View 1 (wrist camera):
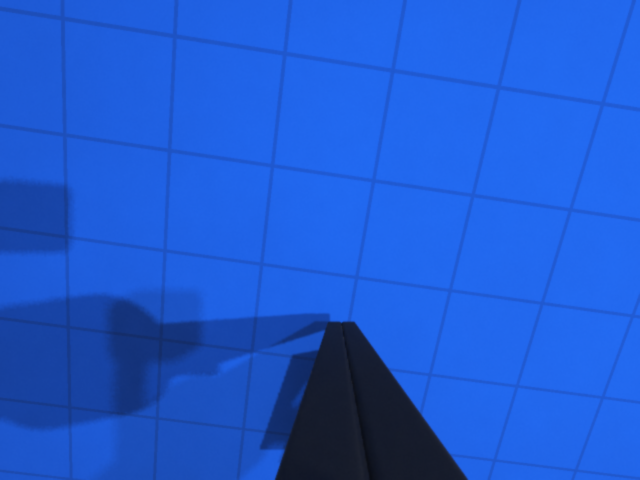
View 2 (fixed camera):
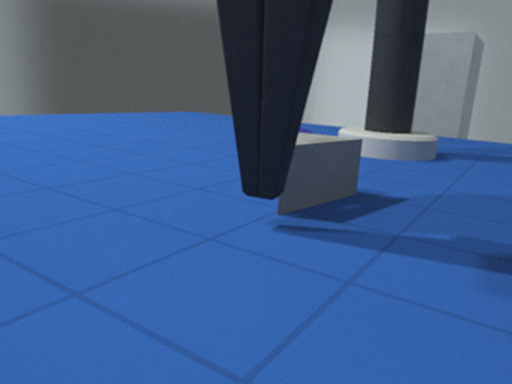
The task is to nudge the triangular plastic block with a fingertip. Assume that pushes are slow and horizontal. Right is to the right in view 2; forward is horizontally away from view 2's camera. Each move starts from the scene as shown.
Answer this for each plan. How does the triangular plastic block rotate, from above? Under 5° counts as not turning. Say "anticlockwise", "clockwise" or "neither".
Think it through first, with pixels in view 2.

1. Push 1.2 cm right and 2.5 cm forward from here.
Center of mass: (309, 167)
Path: (262, 196) to (288, 183)
The line of the push goes through the center of mass.
That leaves almost no lever to turn it.
Answer: neither

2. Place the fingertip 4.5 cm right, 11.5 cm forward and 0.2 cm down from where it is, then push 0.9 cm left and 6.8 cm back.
Center of mass: (309, 167)
Path: (327, 157) to (333, 178)
Looking along the push, its line passes 1.2 cm left of the center of mass.
Pushing on the left turns it clockwise.
Answer: clockwise

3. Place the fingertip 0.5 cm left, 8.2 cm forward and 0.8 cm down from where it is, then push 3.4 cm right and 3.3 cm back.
Center of mass: (309, 167)
Path: (250, 172) to (317, 189)
Looking along the push, its line passes 0.1 cm left of the center of mass.
The fingertip meets that side 38° from head-on, so it slides along it, and the force ends up left of the center of mass.
That turns it clockwise.
Answer: clockwise

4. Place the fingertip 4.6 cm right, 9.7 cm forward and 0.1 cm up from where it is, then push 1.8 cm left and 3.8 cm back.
Center of mass: (309, 167)
Path: (334, 159) to (313, 169)
The line of the push goes through the center of mass.
That leaves almost no lever to turn it.
Answer: neither

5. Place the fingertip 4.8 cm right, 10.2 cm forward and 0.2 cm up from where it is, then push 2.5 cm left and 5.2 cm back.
Center of mass: (309, 167)
Path: (336, 155) to (308, 169)
The line of the push goes through the center of mass.
That leaves almost no lever to turn it.
Answer: neither

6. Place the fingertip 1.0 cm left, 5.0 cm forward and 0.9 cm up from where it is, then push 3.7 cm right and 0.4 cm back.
Center of mass: (309, 167)
Path: (242, 152) to (317, 157)
Looking along the push, its line passes 0.6 cm right of the center of mass.
Pushing on the right turns it counterclockwise.
Answer: anticlockwise

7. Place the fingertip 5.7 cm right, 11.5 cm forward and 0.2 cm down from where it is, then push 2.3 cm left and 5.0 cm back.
Center of mass: (309, 167)
Path: (345, 160) to (321, 173)
Looking along the push, its line passes 0.2 cm left of the center of mass.
That leaves almost no lever to turn it.
Answer: neither

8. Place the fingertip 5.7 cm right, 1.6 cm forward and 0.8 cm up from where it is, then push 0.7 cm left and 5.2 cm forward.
Center of mass: (309, 167)
Path: (399, 176) to (353, 155)
Looking along the push, its line passes 2.7 cm right of the center of mass.
Pushing on the right turns it counterclockwise.
Answer: anticlockwise
